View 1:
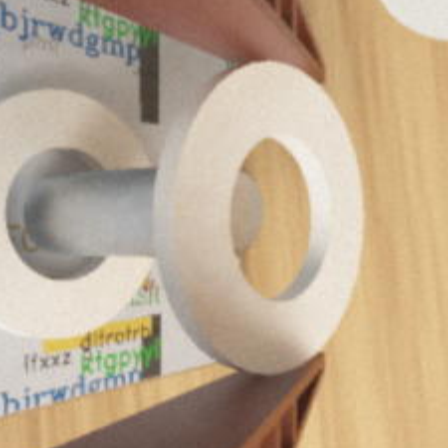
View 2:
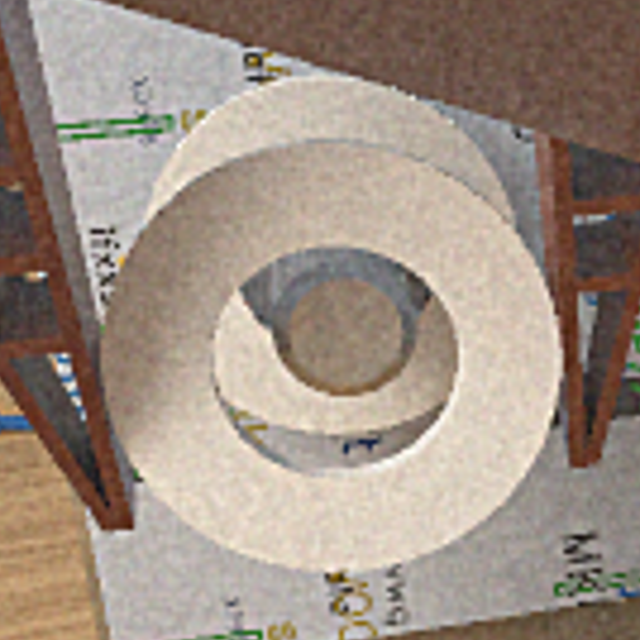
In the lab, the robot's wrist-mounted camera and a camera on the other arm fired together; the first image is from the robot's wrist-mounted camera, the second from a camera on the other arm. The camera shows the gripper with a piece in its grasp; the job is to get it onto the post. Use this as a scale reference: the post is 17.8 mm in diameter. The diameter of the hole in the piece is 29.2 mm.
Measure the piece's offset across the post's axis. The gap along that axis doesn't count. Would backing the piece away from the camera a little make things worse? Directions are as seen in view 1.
Yes
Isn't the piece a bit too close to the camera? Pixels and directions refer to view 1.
No
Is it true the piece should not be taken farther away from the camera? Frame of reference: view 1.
Yes
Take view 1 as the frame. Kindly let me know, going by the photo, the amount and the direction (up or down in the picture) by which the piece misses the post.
Down, 1.4 mm
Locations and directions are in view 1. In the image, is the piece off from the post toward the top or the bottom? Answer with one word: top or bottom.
bottom
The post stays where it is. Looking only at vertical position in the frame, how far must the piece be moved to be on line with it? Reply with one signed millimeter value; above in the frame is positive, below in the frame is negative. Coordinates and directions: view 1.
+1.4 mm
